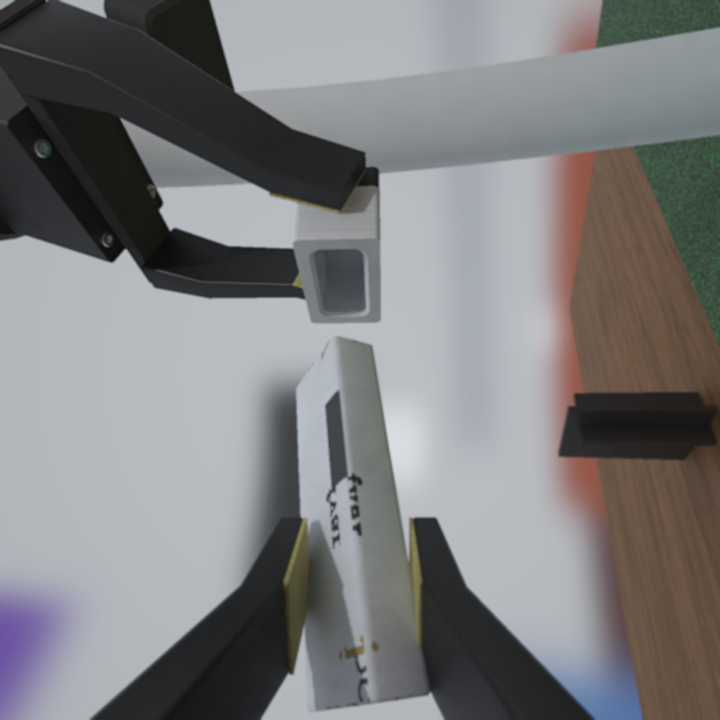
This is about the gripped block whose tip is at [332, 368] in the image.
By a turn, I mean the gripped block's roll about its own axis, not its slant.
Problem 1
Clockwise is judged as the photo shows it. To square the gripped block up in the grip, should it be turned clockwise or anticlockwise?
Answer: anticlockwise
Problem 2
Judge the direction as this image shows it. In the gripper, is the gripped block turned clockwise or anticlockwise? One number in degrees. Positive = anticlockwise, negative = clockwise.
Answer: -30
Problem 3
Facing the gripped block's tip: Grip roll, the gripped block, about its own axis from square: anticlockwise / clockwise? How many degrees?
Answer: anticlockwise, 30°
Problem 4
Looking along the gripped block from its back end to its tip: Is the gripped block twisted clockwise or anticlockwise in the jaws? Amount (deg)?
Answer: clockwise, 30°
